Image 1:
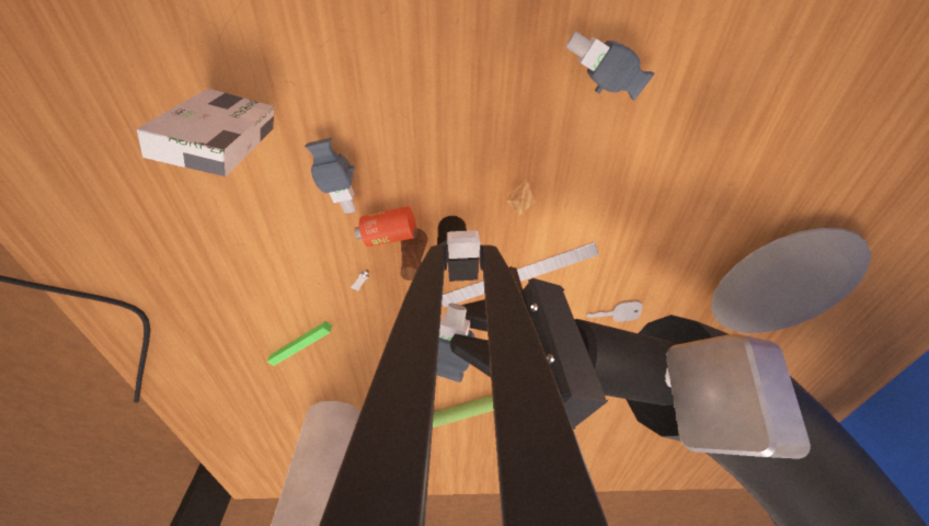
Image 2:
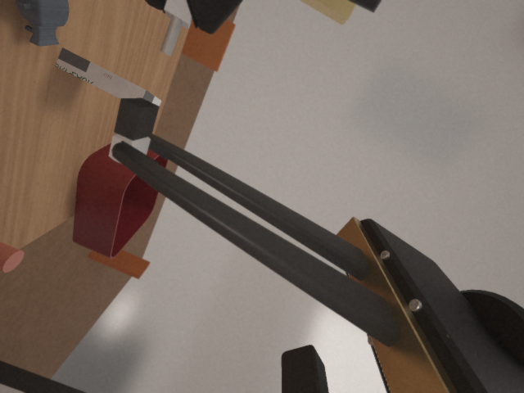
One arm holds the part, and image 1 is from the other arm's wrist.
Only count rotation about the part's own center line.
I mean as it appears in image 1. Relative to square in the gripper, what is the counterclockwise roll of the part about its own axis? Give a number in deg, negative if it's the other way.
-22
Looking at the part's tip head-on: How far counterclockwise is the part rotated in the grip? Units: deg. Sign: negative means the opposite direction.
-22
